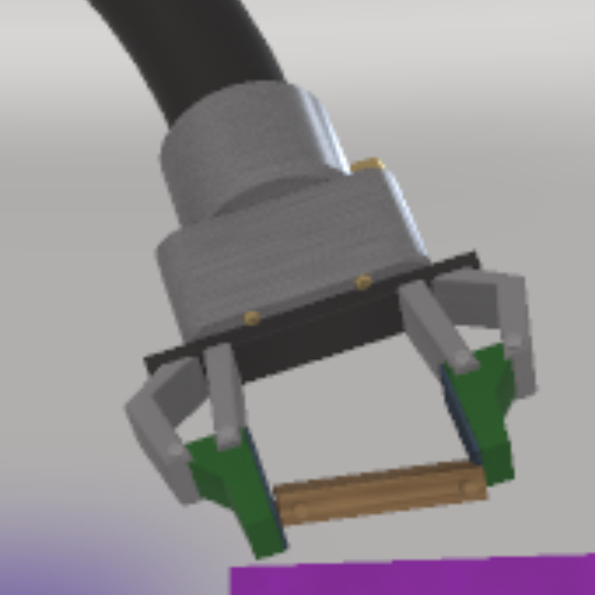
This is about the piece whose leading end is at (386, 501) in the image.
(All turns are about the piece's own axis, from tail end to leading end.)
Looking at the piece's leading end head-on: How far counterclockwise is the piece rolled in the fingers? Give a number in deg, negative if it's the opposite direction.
-9.9
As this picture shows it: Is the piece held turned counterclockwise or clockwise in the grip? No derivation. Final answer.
Clockwise
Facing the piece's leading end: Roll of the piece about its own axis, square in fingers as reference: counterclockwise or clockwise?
Clockwise
